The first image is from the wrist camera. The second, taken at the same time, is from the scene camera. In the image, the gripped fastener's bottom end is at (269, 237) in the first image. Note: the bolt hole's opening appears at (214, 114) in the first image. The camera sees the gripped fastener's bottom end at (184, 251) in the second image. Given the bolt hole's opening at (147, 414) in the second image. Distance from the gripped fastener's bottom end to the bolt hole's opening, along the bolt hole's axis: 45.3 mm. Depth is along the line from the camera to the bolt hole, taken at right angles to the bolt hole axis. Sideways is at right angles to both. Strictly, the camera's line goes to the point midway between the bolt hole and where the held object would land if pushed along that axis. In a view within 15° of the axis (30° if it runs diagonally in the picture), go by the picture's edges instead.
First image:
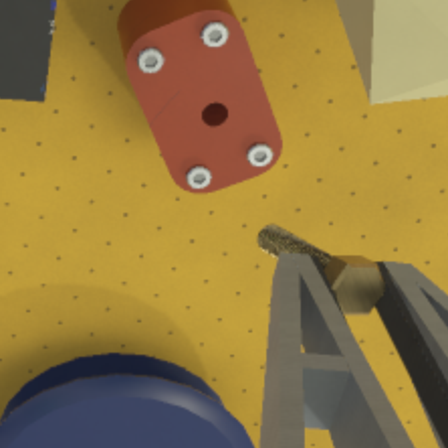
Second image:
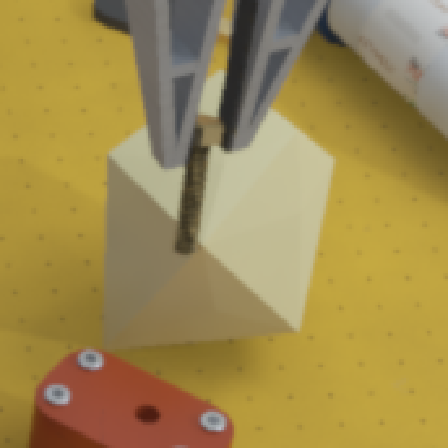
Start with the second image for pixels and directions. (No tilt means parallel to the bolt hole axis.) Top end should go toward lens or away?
toward
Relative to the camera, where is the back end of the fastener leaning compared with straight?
Away from the camera
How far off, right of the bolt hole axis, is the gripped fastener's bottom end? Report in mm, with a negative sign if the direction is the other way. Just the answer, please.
1.5
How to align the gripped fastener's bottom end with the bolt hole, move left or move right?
Left
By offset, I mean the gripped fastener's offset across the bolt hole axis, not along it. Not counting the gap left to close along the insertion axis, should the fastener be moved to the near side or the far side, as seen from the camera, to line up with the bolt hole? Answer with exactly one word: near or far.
near
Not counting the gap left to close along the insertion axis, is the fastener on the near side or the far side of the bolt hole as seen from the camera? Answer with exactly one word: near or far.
far
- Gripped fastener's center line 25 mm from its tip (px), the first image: (349, 284)
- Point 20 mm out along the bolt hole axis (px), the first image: (232, 162)
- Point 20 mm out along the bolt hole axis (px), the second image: (160, 344)
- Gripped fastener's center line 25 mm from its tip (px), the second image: (200, 132)
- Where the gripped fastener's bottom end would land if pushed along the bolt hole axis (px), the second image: (155, 412)
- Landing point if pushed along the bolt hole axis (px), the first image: (222, 116)
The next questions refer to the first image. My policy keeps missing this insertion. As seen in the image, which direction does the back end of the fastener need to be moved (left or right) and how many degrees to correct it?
Left, 19 degrees
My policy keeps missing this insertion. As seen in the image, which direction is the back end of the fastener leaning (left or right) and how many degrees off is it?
Right, 19 degrees
